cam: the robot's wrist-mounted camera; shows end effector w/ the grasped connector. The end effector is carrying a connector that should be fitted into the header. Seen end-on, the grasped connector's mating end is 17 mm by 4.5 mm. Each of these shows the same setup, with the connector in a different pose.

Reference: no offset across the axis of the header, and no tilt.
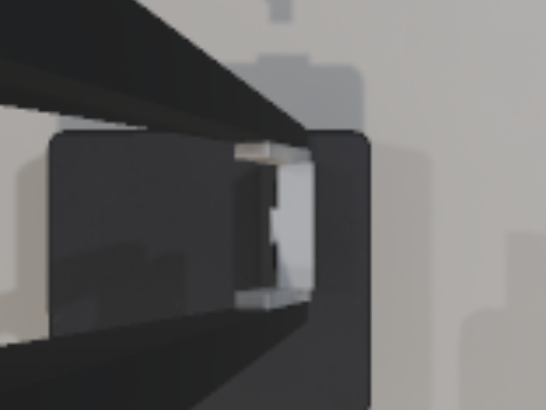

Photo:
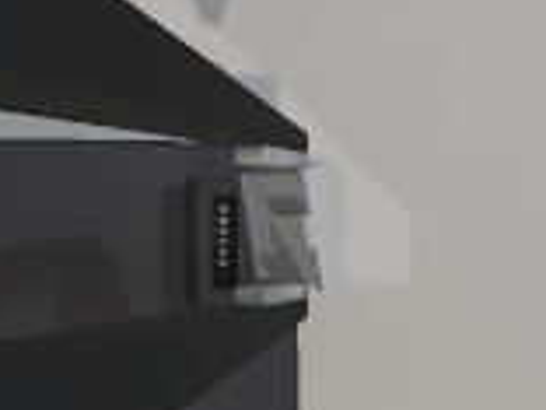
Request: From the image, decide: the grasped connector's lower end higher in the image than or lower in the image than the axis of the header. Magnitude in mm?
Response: 3.6 mm higher

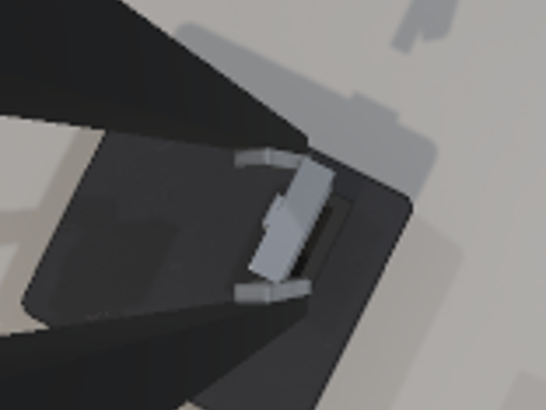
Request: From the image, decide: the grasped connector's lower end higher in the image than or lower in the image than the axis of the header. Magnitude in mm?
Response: 0.1 mm higher
